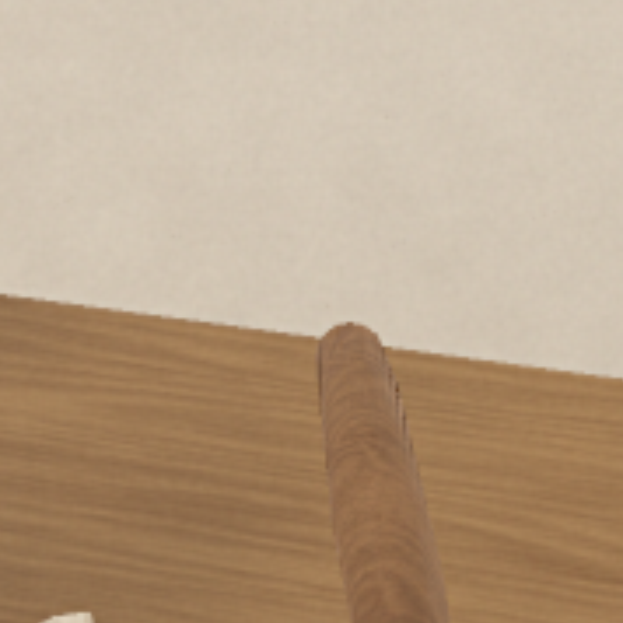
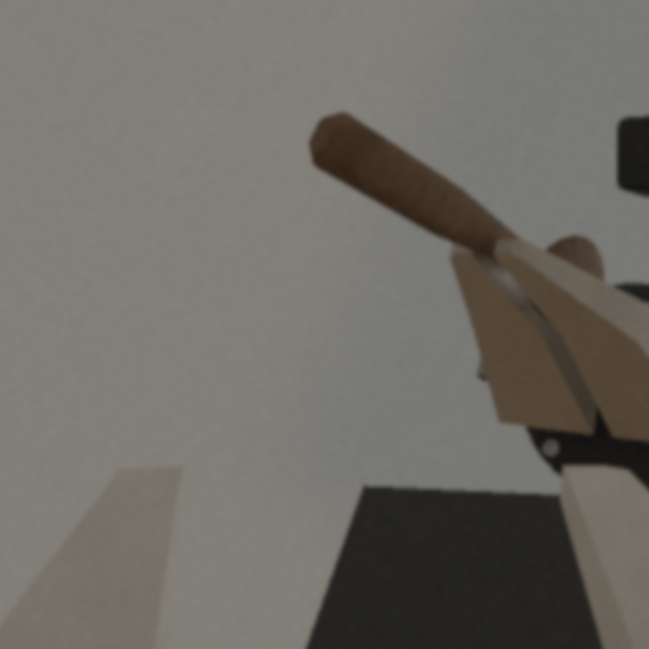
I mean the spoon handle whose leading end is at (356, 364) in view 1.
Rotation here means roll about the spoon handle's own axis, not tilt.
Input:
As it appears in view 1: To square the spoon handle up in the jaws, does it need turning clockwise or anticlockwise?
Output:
clockwise
